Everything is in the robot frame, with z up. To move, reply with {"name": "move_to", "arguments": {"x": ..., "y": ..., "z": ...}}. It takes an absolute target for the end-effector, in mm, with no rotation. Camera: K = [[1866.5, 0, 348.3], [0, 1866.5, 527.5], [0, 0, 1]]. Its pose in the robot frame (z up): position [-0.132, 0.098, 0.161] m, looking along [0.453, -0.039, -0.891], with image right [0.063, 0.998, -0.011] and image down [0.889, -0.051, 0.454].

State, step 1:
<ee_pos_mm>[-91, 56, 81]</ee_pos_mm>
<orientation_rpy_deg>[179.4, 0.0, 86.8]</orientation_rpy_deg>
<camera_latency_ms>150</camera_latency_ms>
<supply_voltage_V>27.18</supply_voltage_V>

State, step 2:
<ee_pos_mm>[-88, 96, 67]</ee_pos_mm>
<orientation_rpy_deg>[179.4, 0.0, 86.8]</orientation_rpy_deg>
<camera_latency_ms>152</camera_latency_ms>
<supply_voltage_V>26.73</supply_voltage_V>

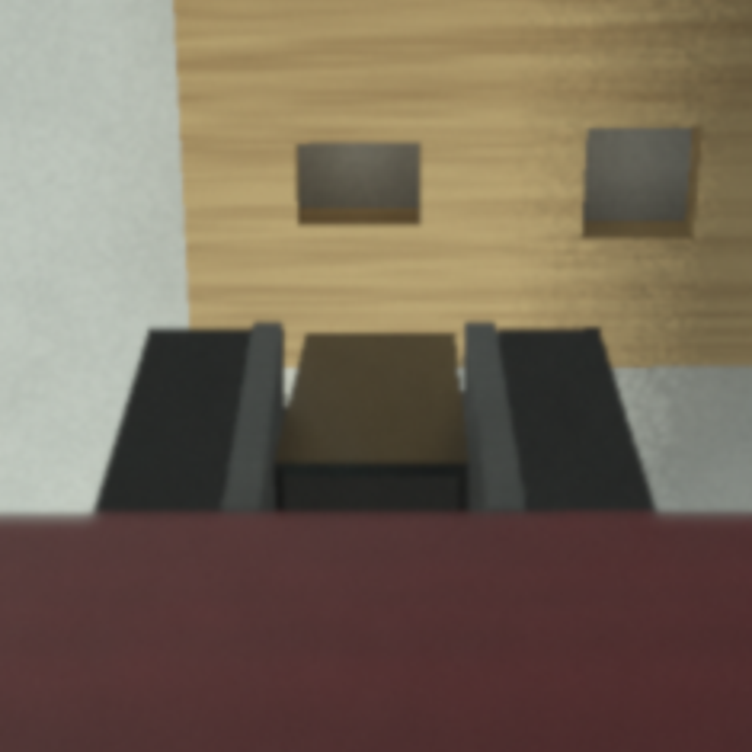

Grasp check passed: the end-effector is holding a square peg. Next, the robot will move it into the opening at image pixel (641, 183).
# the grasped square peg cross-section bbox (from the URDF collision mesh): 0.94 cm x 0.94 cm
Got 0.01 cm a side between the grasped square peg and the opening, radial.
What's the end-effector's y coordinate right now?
96
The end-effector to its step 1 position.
{"name": "move_to", "arguments": {"x": -91, "y": 56, "z": 81}}
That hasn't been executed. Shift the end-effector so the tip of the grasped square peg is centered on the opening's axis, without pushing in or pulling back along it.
{"name": "move_to", "arguments": {"x": -88, "y": 118, "z": 67}}
